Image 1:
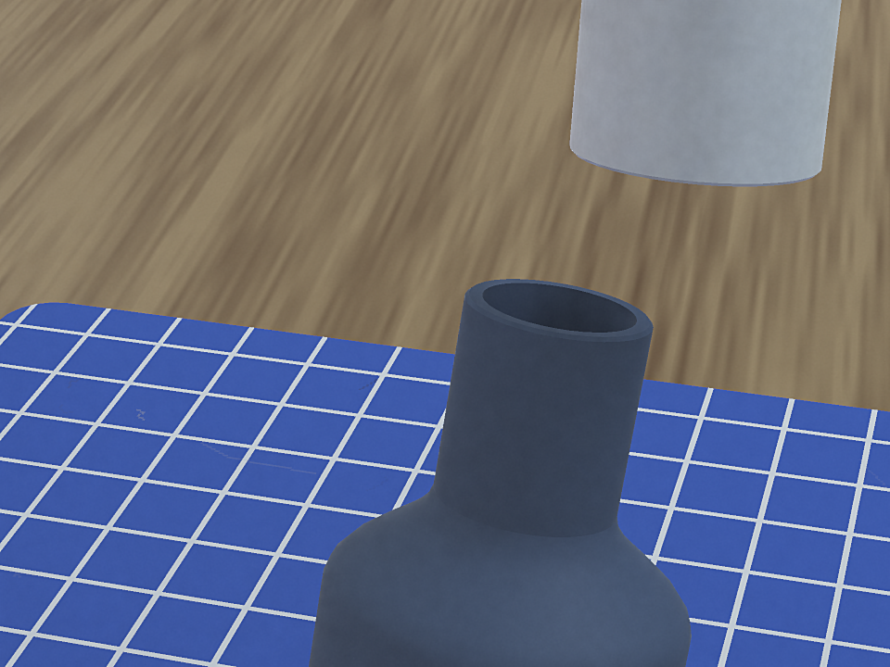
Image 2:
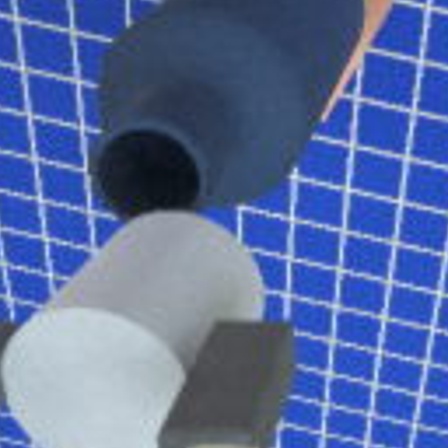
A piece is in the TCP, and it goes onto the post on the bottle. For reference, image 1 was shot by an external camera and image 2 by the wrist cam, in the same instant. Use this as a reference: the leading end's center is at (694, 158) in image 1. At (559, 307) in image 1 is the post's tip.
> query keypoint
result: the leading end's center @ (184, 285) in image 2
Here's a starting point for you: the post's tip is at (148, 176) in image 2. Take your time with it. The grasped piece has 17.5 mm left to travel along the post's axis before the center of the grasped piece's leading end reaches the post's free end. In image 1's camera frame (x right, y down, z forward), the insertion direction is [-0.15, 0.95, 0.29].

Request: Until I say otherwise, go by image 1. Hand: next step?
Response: Tilt the piece's tail end 5 degrees right, pivoting on its leading end. Shift the piece 9.5 mm left and 7.9 mm to the far side. Then slide it straight on.
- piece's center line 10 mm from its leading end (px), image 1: (706, 44)
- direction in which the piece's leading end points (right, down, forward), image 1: [-0.07, 0.96, 0.28]
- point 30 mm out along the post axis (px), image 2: (70, 270)
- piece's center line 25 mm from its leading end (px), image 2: (102, 389)
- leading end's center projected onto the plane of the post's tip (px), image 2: (217, 229)
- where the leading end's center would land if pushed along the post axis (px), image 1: (657, 349)

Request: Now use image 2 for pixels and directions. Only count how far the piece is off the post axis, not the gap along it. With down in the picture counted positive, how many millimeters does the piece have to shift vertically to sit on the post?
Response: -8.5 mm
